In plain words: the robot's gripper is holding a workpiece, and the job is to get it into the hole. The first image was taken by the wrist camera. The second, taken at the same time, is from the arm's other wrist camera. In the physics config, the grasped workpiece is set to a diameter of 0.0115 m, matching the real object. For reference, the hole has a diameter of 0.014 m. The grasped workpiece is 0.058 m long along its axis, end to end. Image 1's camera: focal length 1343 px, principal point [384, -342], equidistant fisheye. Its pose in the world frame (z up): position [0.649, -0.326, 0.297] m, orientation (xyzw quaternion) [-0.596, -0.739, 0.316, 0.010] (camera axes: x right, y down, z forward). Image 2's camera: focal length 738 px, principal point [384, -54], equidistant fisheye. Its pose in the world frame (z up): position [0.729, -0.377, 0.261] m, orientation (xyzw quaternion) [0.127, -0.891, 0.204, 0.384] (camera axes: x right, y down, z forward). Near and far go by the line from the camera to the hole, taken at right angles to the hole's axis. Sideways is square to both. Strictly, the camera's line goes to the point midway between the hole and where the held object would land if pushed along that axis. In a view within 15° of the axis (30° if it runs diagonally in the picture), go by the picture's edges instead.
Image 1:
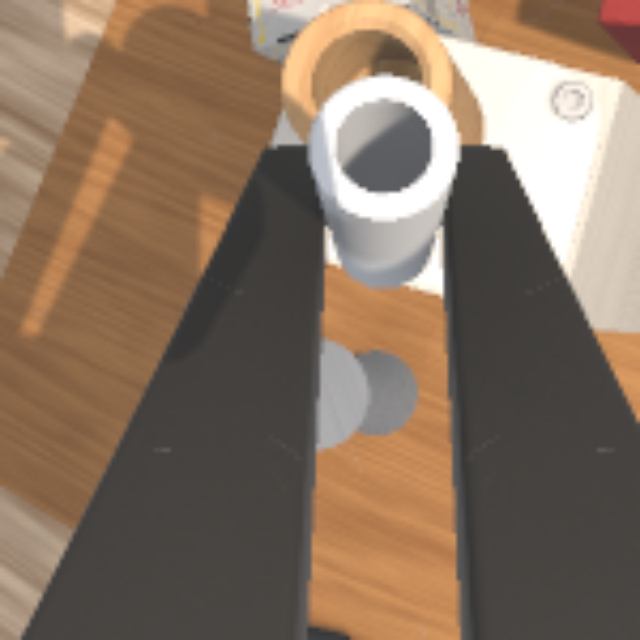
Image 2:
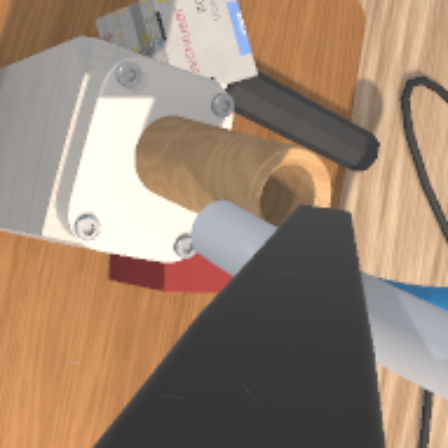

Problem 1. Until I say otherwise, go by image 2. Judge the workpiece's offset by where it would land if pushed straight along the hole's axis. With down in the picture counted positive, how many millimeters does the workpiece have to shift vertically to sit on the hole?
-10.9 mm

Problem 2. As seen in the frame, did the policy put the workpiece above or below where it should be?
Below

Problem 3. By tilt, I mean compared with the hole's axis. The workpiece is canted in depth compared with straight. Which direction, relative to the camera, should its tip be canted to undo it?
Away from the camera

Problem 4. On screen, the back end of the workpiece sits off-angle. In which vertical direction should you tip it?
Up

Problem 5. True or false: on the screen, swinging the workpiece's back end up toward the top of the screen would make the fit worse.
False

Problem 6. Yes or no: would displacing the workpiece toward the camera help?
No

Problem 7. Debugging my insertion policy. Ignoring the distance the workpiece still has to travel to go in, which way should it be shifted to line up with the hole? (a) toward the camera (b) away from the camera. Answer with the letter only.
b

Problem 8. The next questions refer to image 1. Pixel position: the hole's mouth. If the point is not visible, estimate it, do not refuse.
[364, 82]

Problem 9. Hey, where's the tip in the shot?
[383, 241]

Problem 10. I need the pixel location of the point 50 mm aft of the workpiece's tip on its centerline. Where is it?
[383, 164]

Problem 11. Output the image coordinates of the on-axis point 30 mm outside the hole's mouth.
[316, 38]

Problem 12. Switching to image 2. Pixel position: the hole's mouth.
[292, 198]

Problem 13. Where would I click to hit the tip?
[216, 228]

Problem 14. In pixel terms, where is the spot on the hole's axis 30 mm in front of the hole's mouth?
[400, 231]

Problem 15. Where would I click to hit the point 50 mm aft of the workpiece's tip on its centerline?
[436, 349]

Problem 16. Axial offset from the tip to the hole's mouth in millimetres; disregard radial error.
3.0 mm

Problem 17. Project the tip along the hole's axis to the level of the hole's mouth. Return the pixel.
[207, 224]

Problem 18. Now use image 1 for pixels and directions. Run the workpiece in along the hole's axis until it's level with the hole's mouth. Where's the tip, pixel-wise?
[387, 242]
